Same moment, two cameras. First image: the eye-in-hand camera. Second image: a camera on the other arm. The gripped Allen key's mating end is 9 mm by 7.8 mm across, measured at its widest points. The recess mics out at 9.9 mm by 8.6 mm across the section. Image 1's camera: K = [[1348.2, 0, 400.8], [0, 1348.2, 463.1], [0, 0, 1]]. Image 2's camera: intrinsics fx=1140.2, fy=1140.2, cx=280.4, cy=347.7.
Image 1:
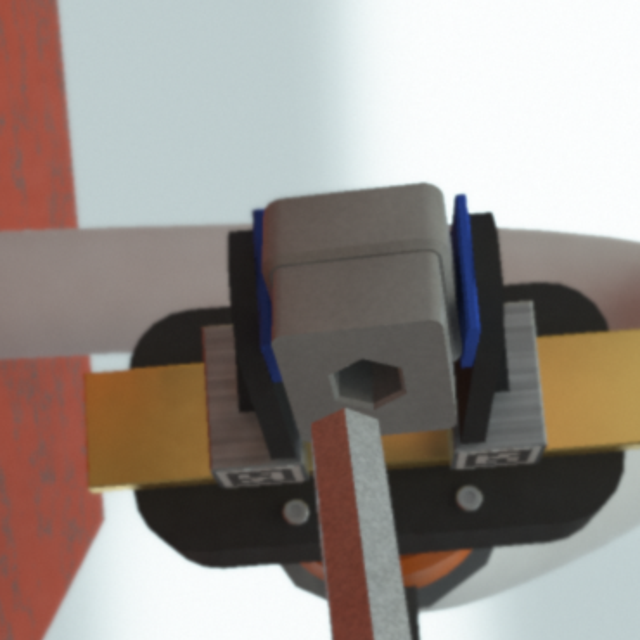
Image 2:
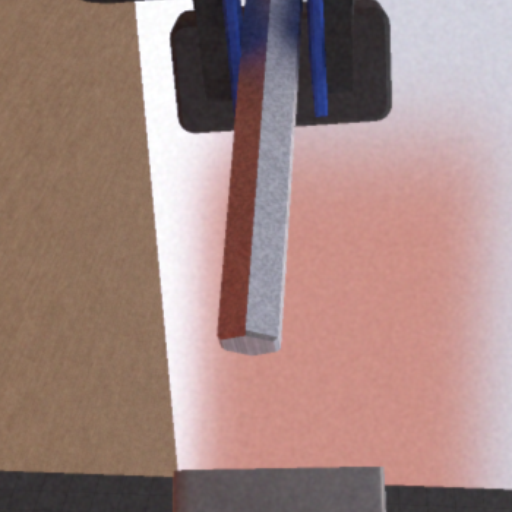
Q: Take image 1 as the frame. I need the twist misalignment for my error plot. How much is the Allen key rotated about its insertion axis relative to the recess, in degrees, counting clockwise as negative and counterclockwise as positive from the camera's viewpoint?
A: -10°
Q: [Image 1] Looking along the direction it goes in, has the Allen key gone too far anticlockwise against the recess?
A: No
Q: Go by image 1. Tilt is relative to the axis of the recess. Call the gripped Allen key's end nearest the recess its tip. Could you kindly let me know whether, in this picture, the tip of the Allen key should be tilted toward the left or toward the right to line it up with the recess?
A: The tip should be tilted toward the right.
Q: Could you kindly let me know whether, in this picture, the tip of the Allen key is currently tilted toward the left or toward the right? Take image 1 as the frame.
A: The tip is tilted toward the left.
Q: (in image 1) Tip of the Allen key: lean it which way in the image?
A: Right
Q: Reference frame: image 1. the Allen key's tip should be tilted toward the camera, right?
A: yes
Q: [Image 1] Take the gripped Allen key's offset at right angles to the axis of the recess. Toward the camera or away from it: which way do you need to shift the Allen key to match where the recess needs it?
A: Away
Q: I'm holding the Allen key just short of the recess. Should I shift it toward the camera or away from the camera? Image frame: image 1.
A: I should shift it away from the camera.
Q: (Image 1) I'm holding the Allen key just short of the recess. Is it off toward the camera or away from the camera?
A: It's off toward the camera.
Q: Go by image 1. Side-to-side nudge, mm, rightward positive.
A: 3 mm
